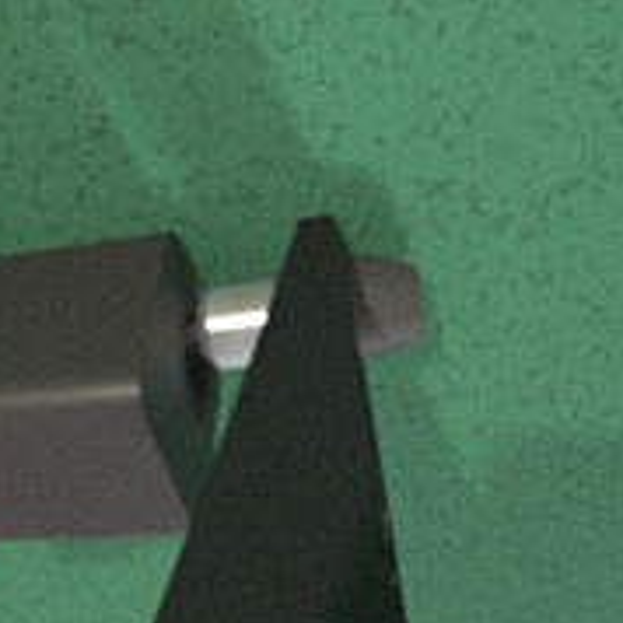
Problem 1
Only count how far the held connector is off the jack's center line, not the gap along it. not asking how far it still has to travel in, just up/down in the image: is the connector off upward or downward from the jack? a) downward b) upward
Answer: b

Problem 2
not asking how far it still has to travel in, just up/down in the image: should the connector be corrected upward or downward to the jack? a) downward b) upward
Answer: a

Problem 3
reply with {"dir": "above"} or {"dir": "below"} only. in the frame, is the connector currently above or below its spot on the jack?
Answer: {"dir": "above"}
